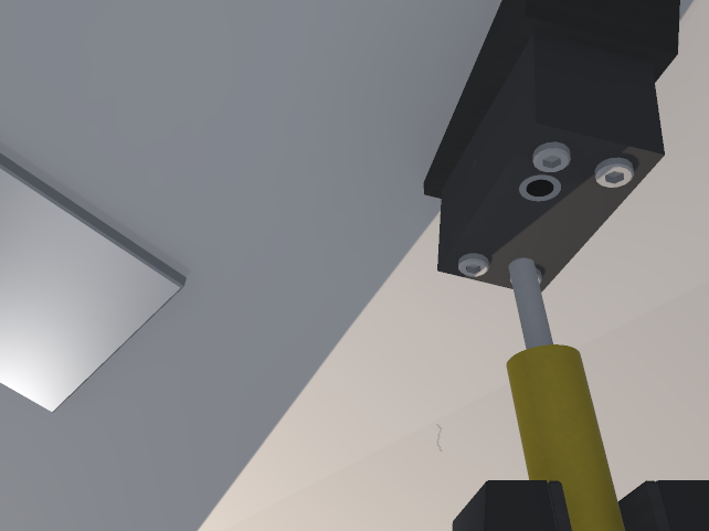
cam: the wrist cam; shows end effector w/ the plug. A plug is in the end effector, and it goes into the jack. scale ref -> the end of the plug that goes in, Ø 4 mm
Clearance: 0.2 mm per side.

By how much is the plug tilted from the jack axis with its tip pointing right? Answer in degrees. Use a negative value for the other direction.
-10
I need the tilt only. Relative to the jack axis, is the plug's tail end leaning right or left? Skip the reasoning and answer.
Right
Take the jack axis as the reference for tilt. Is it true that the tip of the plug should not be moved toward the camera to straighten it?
Yes
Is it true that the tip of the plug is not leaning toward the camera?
No
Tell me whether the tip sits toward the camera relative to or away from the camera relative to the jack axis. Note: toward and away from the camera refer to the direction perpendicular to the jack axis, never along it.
Away
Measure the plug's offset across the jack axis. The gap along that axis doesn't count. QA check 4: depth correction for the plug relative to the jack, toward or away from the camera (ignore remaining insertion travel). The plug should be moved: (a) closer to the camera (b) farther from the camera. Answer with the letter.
a
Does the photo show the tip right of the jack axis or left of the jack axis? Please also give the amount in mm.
Left, 3 mm
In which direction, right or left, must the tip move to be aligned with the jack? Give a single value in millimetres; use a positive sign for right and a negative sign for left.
+3
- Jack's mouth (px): [539, 188]
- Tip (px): [520, 262]
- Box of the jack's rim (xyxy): [526, 179, 553, 196]
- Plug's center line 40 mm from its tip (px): [575, 503]
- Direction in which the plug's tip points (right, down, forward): [0.00, -0.85, 0.52]
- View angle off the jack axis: 48°
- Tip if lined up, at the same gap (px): [542, 258]
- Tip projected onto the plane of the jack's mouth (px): [519, 191]
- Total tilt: 11°
